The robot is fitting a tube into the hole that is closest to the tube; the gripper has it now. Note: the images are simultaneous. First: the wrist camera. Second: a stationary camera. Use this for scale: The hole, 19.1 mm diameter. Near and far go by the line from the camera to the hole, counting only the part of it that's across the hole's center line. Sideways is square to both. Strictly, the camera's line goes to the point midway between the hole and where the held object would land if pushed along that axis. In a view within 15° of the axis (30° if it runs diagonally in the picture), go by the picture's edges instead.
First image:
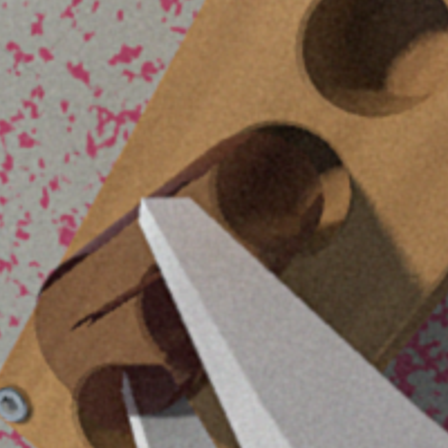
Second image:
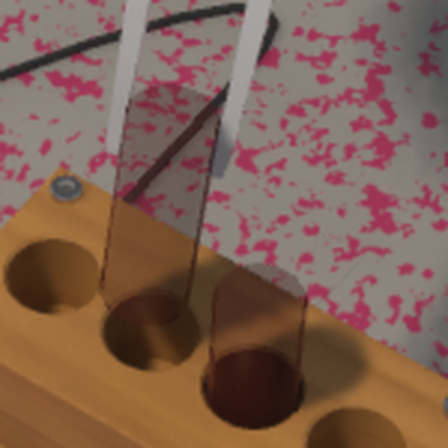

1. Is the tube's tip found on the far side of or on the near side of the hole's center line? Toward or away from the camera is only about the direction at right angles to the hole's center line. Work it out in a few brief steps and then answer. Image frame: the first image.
The first image: tip at [257, 194], hole at [278, 191]
The second image: tip at [144, 294], hole at [151, 329]
Let g be the gap along the axis, d the offset away from the first image's camera, and s the offset downward in the first image
s ≈ -1.2 mm
In the first image it looks 2.5 mm out along the axis: 0.37 g + 0.93 d + 0.01 s = 2.5
In the second image it looks 6.8 mm out along the axis: 0.6 g - 0.66 d + 0.44 s = 6.8
Solving: g = 10.6 mm, d = -1.5 mm
Final answer: near side
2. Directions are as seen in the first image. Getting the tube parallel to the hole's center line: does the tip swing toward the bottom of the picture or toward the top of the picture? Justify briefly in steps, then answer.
Tip at [257, 194]
30 mm back along its center line: [181, 269]
If it were straight, that would be at [167, 248]
The difference has a component of 25.0 px toward the bottom of the picture
At about 8.89 px/mm, that's 25.0 / 8.89 = 2.8 mm
Its tail end leans asin(2.8 / 30) = 5° that way, so its tip points toward the top of the picture
Final answer: down
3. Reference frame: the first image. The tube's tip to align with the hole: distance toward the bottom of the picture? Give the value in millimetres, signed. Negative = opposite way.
+1.2
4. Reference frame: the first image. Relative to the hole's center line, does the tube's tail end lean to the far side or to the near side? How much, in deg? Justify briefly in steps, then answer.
If it were straight, the tube would be seen about 22° from end-on
It's seen about 23° from end-on
Its tail end leans 23 - 22 = 1° to the far side, so its tip points to the near side
Final answer: 1° to the far side
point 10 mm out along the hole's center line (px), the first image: [254, 206]
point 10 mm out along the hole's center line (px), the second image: [153, 298]
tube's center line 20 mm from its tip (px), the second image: [155, 225]
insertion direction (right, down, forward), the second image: [-0.01, 0.69, 0.73]
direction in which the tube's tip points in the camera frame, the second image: [-0.09, 0.72, 0.69]
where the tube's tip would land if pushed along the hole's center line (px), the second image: [143, 326]
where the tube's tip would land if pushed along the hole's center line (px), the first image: [282, 179]
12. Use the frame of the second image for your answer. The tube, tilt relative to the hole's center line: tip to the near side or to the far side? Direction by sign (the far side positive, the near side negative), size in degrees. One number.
-3
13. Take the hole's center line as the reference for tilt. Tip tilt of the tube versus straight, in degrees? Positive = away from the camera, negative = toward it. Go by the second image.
-3°
